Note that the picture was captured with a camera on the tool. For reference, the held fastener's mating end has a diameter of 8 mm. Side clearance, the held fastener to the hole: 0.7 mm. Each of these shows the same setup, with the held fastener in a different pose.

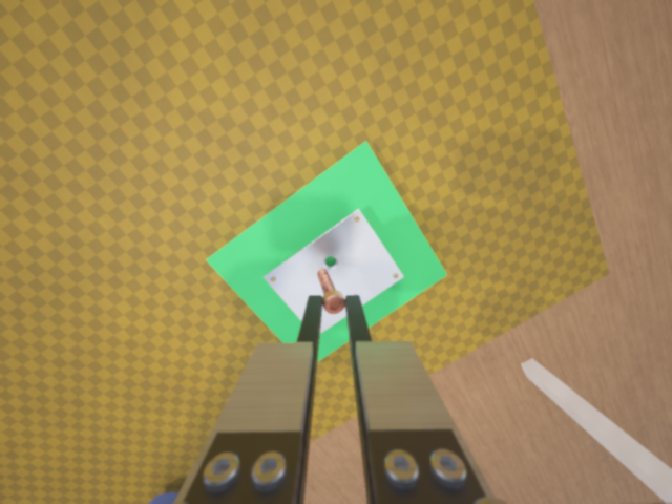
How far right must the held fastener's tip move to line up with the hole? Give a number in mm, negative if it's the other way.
+8
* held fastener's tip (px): (322, 273)
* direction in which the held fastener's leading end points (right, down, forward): [-0.22, -0.36, 0.91]

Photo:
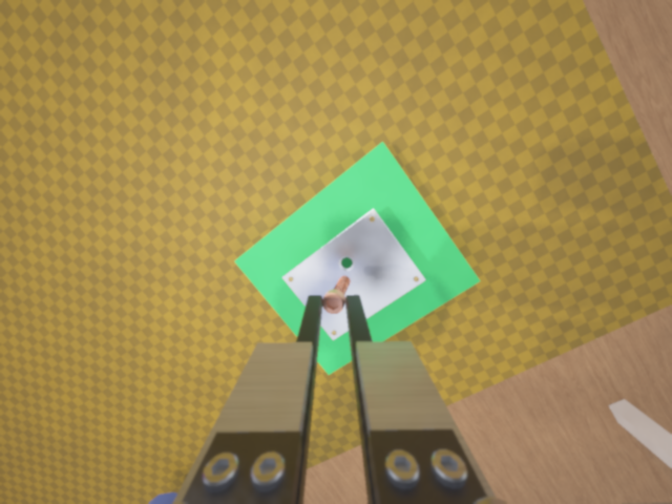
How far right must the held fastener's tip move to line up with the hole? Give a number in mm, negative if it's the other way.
-1
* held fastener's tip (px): (344, 280)
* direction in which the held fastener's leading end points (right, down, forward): [0.20, -0.20, 0.96]

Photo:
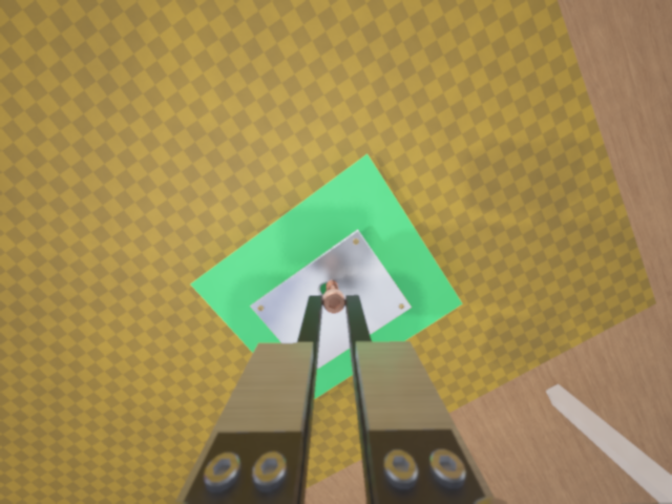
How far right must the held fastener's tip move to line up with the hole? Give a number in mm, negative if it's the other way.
-4
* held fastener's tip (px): (332, 285)
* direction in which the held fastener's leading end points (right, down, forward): [-0.05, -0.11, 0.99]

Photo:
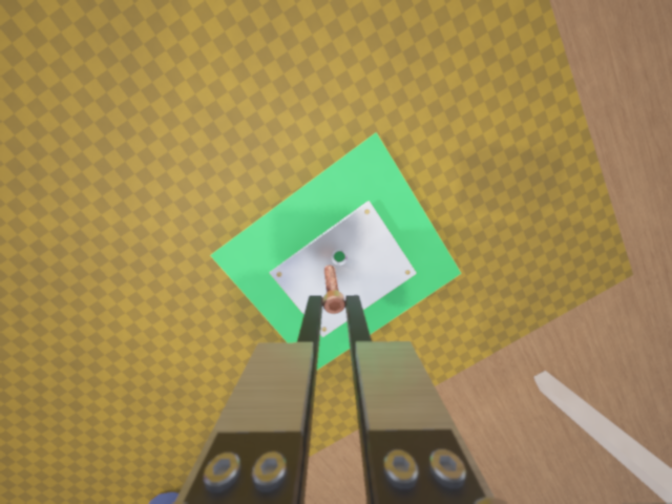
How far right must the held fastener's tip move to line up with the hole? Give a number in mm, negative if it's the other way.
+9
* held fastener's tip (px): (329, 269)
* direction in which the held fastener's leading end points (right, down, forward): [-0.09, -0.43, 0.90]

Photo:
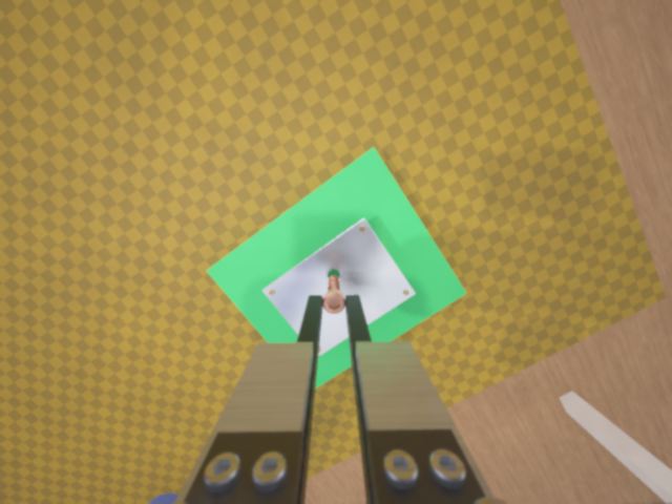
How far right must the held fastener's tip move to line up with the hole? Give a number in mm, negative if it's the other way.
0
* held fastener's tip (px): (333, 280)
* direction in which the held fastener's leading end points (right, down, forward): [-0.01, -0.20, 0.98]
